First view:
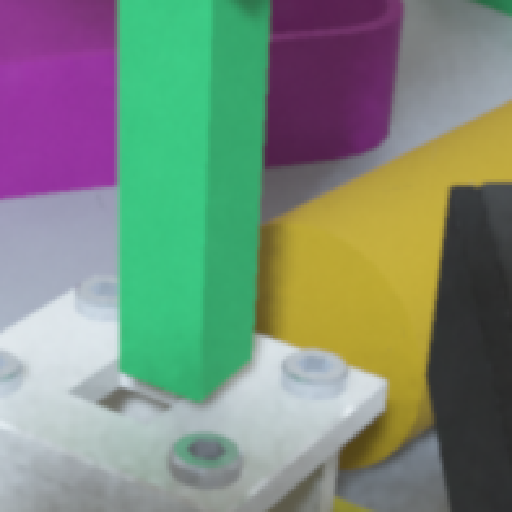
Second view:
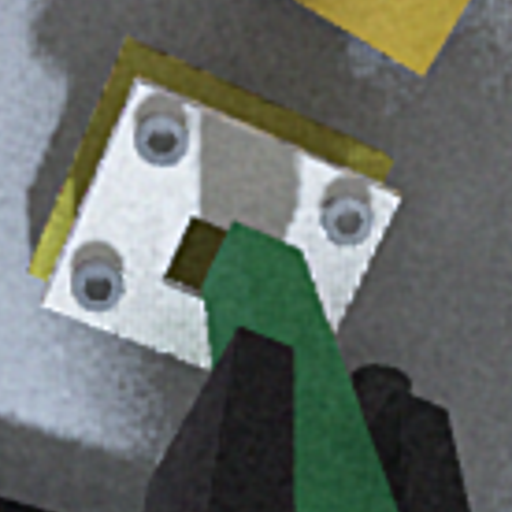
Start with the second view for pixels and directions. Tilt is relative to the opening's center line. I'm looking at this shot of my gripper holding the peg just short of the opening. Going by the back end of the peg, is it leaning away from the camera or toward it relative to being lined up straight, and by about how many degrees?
Away from the camera, 2.7°

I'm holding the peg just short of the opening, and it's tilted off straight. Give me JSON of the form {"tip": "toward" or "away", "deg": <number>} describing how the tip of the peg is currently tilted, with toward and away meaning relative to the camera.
{"tip": "toward", "deg": 2.7}

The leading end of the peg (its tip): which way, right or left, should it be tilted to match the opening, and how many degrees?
Left, 2.4°

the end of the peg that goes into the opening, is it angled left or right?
right

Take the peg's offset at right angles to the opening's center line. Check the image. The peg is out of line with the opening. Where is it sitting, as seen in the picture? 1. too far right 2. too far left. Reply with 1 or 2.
1
